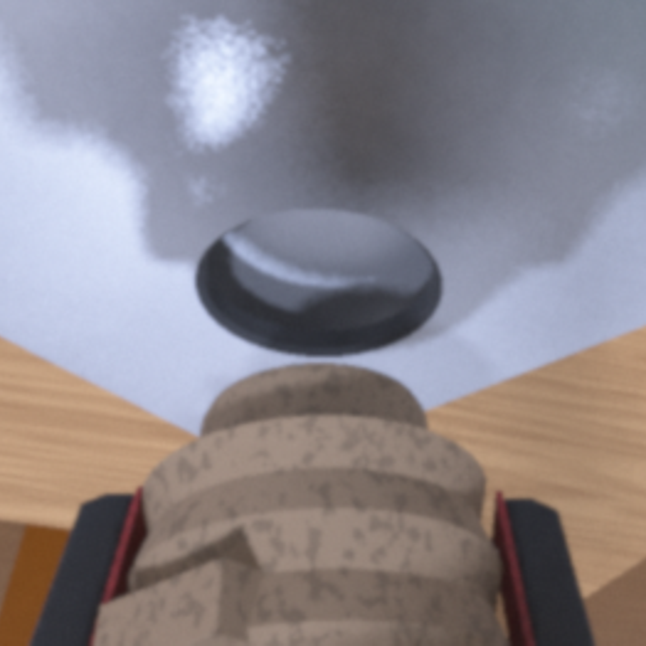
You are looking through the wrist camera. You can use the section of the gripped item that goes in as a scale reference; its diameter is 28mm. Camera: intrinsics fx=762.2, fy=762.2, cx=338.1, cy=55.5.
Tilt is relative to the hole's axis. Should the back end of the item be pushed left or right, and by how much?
Left, 3.1°
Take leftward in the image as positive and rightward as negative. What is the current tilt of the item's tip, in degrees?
3.1°
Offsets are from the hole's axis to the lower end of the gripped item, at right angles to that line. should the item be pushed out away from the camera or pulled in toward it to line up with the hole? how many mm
pulled in toward the camera, 6 mm
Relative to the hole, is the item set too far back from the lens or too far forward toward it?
Too far back from the lens, 6 mm.
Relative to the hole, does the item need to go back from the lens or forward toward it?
Forward toward the lens, 6 mm.
